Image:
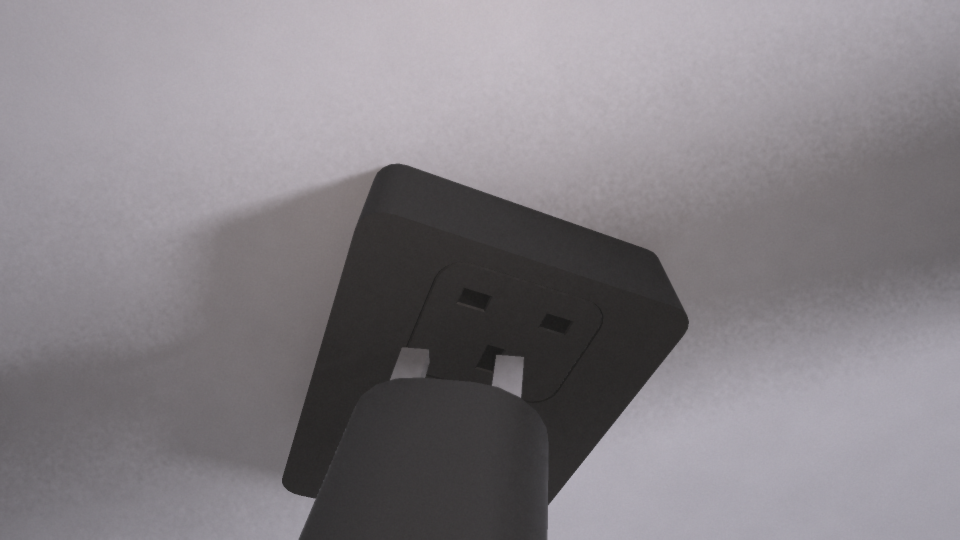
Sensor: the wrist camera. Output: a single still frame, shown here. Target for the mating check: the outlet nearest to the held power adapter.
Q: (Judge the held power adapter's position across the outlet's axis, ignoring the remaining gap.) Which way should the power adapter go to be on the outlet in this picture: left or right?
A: right
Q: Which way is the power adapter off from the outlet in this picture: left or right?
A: left
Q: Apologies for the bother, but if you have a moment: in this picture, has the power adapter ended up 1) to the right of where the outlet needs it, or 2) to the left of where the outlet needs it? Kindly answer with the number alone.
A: 2
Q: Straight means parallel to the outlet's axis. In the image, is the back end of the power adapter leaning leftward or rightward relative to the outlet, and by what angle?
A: Leftward, 7°
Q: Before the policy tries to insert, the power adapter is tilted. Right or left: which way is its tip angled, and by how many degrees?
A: Right, 7 degrees
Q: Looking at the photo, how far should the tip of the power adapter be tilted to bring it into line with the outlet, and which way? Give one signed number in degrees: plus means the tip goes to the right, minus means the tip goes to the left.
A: -7°
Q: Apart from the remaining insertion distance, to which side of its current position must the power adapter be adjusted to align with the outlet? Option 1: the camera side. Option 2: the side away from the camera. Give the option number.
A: 1
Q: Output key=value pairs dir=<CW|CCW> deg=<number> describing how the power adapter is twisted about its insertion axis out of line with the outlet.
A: dir=CCW deg=21
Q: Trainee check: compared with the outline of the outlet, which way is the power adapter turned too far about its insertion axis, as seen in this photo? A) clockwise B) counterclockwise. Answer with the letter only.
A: B
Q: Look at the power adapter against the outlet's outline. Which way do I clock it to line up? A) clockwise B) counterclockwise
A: A
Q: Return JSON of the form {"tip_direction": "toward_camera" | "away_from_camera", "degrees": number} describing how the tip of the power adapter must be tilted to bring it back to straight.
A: {"tip_direction": "toward_camera", "degrees": 3}
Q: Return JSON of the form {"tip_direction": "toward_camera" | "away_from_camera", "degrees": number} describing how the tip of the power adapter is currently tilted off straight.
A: {"tip_direction": "away_from_camera", "degrees": 3}
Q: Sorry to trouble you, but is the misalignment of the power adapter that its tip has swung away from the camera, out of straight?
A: Yes
